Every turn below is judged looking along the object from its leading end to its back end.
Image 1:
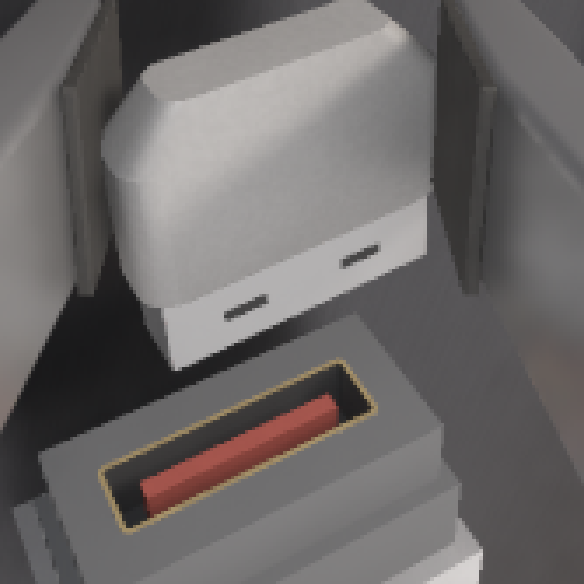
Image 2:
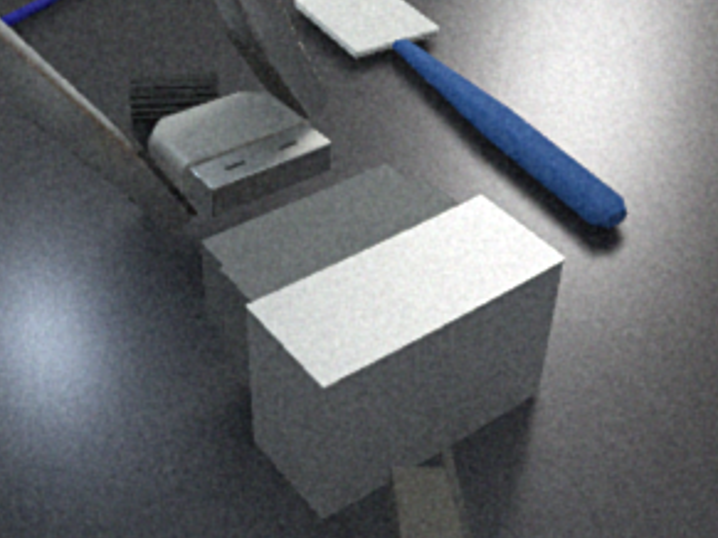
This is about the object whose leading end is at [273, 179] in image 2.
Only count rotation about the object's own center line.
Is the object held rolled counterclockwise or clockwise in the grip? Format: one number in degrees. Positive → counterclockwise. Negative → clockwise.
-29
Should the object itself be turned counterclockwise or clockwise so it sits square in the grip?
counterclockwise
